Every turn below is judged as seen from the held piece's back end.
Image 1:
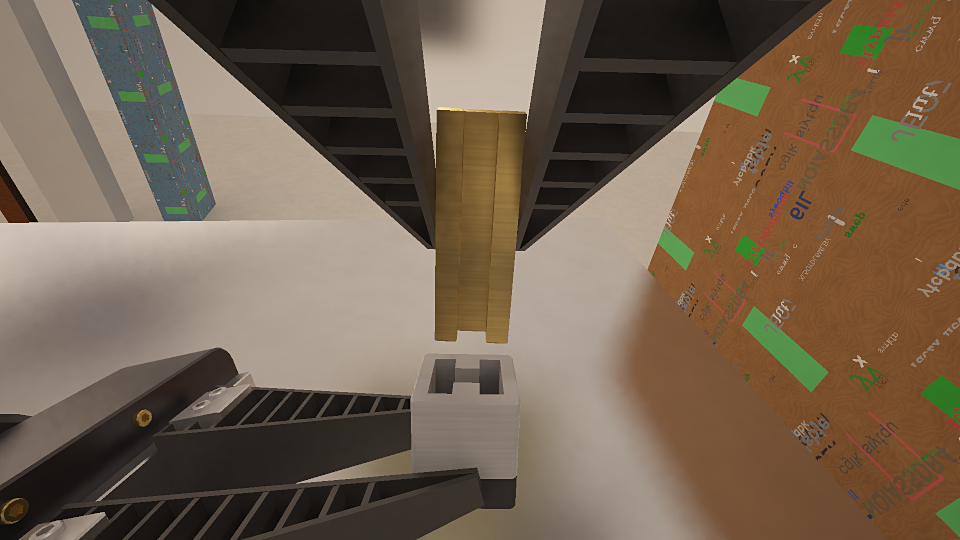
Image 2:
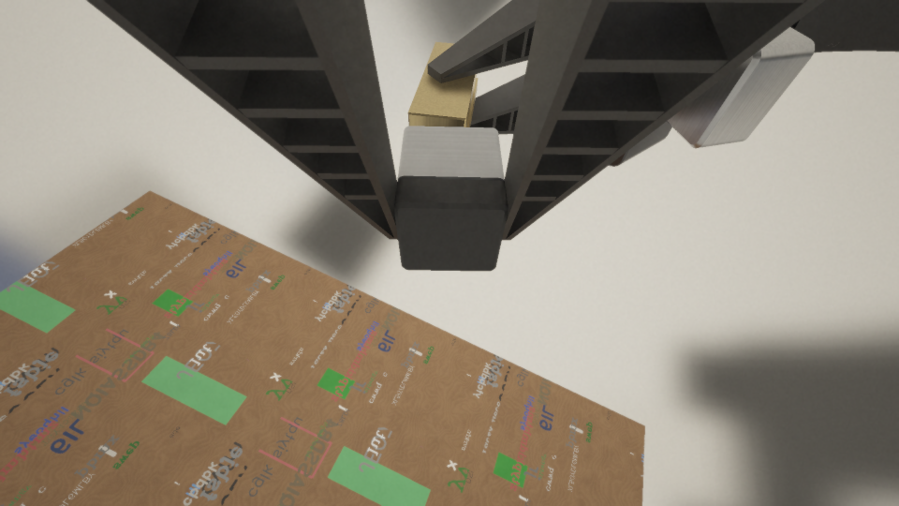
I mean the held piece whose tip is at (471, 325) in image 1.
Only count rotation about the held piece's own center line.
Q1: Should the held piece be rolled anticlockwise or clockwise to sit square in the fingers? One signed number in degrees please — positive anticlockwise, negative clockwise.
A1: 0
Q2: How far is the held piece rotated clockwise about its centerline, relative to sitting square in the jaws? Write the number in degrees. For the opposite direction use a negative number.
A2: 0
